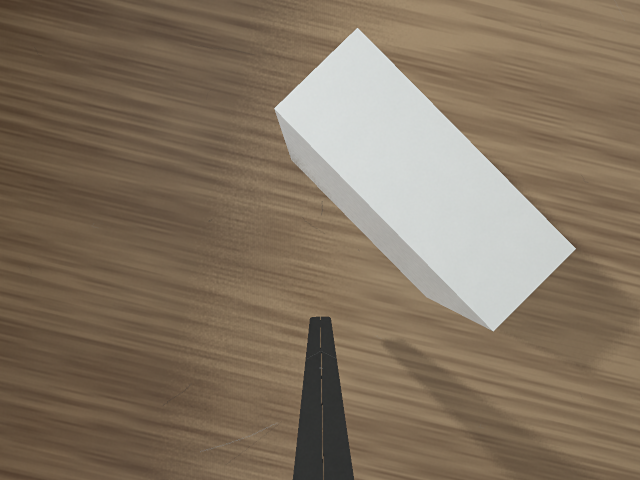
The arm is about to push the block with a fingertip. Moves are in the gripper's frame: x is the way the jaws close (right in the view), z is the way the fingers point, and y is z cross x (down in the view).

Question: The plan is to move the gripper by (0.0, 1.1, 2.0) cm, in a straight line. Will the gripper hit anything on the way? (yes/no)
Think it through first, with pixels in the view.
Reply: Path of the gripper's tip: (320, 319) to (320, 307)
Height above the table: 3.2 cm to 1.0 cm
Nothing is in the way.
Answer: no

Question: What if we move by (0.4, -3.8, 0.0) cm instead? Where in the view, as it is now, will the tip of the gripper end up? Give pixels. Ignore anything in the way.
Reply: (326, 261)

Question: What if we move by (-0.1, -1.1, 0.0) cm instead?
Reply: (319, 303)

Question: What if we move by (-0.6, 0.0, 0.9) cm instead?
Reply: (309, 308)

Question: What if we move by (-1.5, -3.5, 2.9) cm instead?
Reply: (293, 239)
